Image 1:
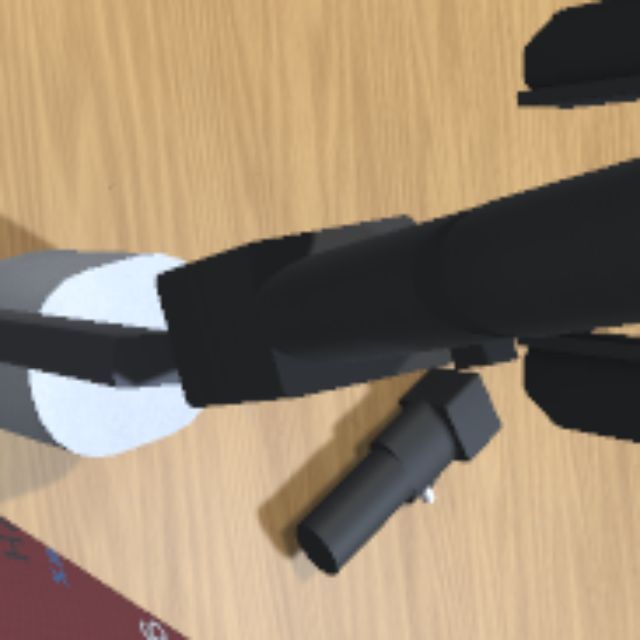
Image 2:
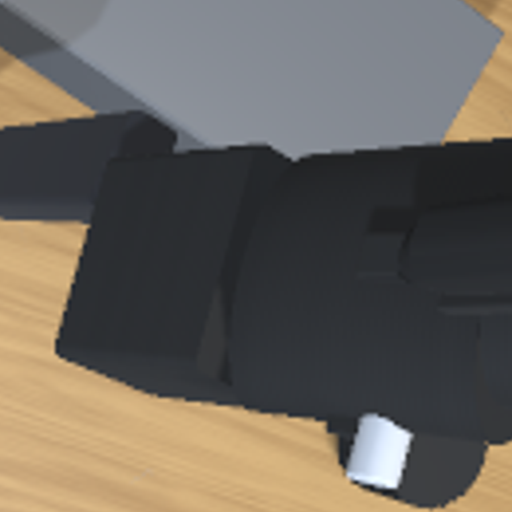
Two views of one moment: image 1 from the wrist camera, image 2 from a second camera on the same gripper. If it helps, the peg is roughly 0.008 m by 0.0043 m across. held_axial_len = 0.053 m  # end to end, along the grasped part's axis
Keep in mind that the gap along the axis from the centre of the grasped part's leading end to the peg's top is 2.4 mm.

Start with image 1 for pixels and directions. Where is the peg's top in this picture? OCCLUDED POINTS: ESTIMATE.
(153, 360)

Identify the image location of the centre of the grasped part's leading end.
(245, 326)

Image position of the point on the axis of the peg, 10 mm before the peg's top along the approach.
(245, 376)

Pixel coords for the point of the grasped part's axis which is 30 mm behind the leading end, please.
(569, 256)

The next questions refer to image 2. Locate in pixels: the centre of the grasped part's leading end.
(131, 279)

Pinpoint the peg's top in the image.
(133, 168)

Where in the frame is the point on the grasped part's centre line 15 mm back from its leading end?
(317, 283)

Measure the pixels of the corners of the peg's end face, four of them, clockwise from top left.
(135, 105), (181, 133), (132, 229), (85, 202)

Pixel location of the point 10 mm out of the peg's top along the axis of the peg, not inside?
(214, 164)

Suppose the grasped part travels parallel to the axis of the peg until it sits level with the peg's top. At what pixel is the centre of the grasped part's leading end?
(114, 277)

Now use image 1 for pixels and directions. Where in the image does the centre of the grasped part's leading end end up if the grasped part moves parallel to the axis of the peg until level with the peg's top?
(224, 323)

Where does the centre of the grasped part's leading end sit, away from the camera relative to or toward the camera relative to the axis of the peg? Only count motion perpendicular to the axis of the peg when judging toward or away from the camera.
away

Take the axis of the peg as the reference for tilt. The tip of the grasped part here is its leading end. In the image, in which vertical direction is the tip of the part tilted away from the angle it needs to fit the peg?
Down

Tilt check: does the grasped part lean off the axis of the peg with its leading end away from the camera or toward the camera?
away

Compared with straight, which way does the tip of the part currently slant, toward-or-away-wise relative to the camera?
Away from the camera

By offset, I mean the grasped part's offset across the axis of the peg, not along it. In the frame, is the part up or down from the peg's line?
It's up from the line in the frame.

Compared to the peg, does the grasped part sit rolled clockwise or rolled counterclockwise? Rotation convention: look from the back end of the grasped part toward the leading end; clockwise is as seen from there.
counterclockwise

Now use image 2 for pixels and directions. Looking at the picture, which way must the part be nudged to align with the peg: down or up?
Up

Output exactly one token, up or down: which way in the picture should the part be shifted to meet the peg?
up
